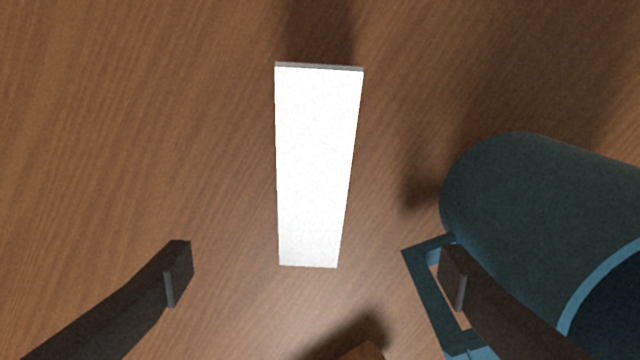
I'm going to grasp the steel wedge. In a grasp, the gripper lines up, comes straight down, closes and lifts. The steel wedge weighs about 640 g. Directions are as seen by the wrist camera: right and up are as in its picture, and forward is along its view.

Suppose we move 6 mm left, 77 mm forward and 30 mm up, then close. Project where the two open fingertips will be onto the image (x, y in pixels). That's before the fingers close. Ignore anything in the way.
(238, 161) and (371, 163)

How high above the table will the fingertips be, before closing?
14 mm

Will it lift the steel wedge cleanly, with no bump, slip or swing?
Yes

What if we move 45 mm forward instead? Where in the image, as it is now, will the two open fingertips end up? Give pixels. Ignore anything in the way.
(235, 231) and (399, 234)

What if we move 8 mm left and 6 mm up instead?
(162, 233) and (407, 237)
